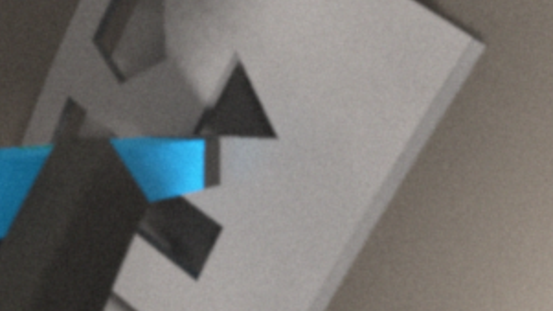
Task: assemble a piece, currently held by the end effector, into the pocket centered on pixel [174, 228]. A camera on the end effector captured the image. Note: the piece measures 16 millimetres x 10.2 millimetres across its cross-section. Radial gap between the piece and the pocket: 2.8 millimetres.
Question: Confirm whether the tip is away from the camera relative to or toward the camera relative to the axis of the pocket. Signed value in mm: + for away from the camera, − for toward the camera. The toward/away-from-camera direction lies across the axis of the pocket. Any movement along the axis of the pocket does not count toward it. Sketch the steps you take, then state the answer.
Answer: Tip at (191, 159), pocket at (174, 228)
Gap along the axis ≈ 1.6 mm
Pushed straight in, it lands at (194, 159)
Its miss has a component of 38.3 px toward the camera
Scale that way ≈ 3.56 px/mm
Offset = 38.3 / 3.56 = 10.8 mm
Final answer: -10.8
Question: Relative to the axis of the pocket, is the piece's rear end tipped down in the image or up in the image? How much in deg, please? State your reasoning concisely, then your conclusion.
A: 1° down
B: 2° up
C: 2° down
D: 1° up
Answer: Tip at (191, 159)
50 mm back along its center line: (39, 182)
If it were straight, that would be at (39, 193)
The difference has a component of 10.6 px up in the image
At about 6.34 px/mm, that's 10.6 / 6.34 = 1.7 mm
Its rear end leans asin(1.7 / 50) = 2° that way, so its tip points down in the image
Final answer: B
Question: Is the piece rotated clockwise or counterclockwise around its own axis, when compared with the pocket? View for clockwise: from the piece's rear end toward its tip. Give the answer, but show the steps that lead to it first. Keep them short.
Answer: Across its tip, its midline runs from (191, 179) to (191, 140)
Matched to the pocket, that would run from (183, 176) to (199, 143)
So it's rolled about 30° counterclockwise
Final answer: Counterclockwise
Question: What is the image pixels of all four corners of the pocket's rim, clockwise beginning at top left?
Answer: (154, 173), (223, 227), (196, 281), (130, 228)
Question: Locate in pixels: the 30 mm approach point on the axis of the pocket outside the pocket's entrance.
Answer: (97, 258)
